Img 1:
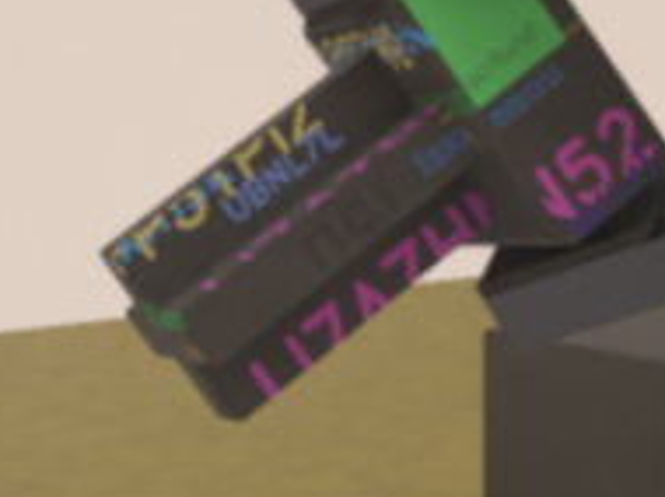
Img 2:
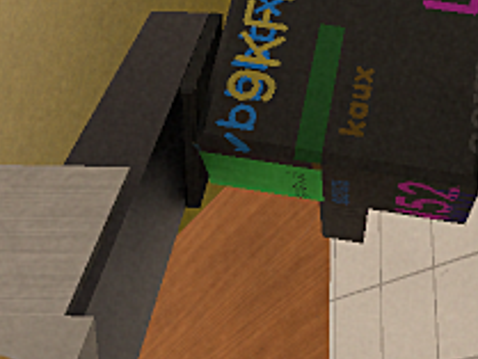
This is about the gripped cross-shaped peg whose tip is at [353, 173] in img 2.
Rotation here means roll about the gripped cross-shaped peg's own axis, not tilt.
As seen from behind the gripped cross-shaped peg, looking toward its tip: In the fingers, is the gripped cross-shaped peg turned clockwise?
yes

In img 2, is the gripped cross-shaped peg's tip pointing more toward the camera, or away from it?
away
